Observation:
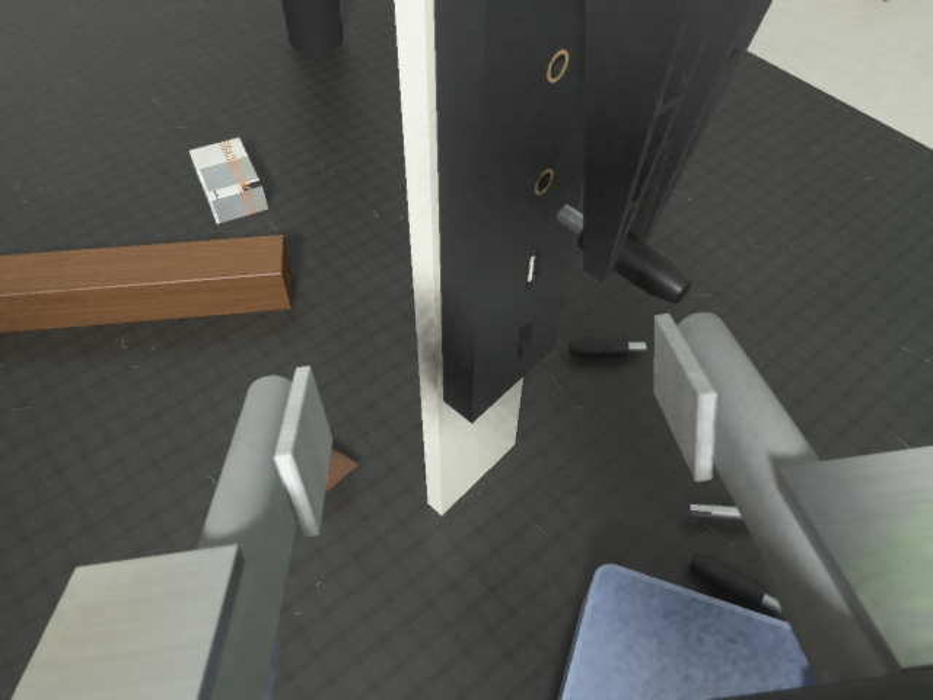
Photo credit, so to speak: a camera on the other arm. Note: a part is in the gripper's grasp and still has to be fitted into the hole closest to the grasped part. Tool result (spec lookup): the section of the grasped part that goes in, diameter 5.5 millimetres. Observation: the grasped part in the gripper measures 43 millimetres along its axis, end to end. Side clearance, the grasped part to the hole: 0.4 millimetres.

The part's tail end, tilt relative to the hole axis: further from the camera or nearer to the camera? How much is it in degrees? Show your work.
Tip at [560, 211]
30 mm back along its center line: [643, 266]
If it were straight, that would be at [646, 263]
The difference has a component of 0.5 px nearer to the camera
At about 1.05 px/mm, that's 0.5 / 1.05 = 0.5 mm
Its tail end leans asin(0.5 / 30) = 1° that way, so its tip points further from the camera
Answer: 1 degree nearer
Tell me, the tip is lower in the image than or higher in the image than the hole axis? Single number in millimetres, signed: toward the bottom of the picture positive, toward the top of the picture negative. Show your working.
Tip at [560, 211], hole at [544, 182]
Gap along the axis ≈ 7.5 mm
Pushed straight in, it lands at [540, 199]
Its miss has a component of 17.0 px toward the bottom of the picture
Scale that way ≈ 3.53 px/mm
Offset = 17.0 / 3.53 = 4.8 mm
Answer: 4.8
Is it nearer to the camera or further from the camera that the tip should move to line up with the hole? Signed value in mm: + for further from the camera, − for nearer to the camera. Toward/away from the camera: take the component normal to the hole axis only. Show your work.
Tip at [560, 211], hole at [544, 182]
Gap along the axis ≈ 7.5 mm
Pushed straight in, it lands at [540, 199]
Its miss has a component of 6.1 px further from the camera
Scale that way ≈ 1.5 px/mm
Offset = 6.1 / 1.5 = 4.1 mm
Answer: -4.1
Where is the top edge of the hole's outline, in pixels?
[549, 172]
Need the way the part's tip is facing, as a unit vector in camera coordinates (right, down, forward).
[-0.71, -0.58, 0.41]
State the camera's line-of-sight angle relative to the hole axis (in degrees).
64
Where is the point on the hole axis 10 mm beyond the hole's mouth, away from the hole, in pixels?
[571, 198]
